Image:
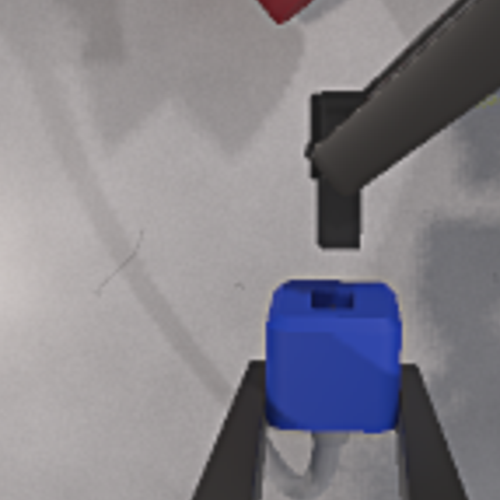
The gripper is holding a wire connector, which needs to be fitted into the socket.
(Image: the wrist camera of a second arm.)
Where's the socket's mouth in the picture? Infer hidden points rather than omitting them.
(332, 299)
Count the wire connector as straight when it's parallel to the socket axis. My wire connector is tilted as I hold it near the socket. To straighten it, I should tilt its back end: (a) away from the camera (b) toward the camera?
b
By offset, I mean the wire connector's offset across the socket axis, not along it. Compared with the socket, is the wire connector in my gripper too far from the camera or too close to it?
It's too far from the camera.
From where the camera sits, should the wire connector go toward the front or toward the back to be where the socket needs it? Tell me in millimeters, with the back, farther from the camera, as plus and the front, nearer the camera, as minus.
-4.5 mm
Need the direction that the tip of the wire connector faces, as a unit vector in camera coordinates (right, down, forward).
[-0.01, 0.99, 0.15]
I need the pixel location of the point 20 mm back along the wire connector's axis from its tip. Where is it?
(340, 106)
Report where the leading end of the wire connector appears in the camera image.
(337, 248)
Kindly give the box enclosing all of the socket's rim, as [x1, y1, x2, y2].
[310, 288, 355, 310]
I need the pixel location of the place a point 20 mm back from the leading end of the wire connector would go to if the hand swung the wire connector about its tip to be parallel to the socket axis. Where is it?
(340, 106)
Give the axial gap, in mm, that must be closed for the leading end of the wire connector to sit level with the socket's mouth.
6.3 mm
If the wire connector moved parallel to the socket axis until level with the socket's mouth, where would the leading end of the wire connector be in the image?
(337, 290)
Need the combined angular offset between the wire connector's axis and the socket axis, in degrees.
10°
